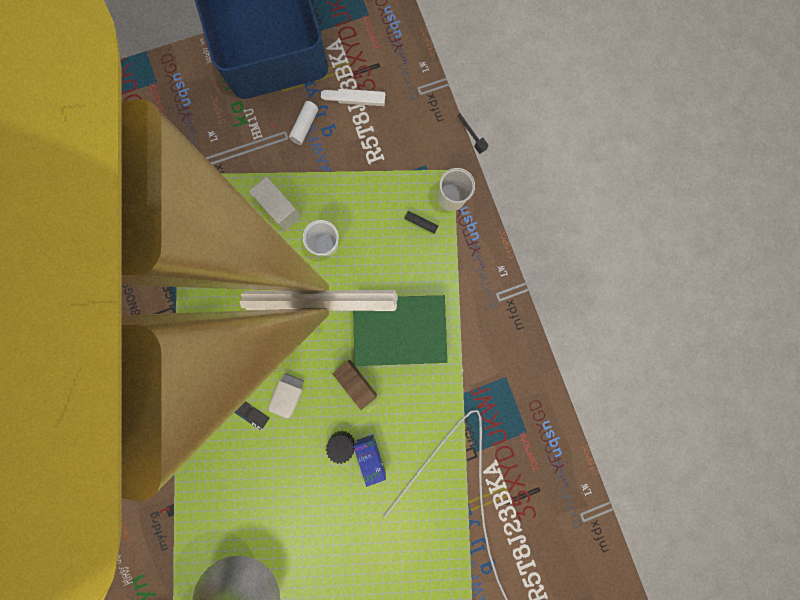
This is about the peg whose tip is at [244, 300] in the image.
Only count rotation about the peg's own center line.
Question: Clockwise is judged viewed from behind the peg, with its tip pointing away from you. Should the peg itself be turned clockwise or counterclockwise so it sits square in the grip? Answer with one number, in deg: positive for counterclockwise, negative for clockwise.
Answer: -26
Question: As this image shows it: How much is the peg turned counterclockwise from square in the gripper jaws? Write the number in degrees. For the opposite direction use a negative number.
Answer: 26
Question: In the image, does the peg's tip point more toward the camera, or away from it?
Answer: Away
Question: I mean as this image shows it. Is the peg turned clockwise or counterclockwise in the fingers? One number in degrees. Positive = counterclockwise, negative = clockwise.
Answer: 26
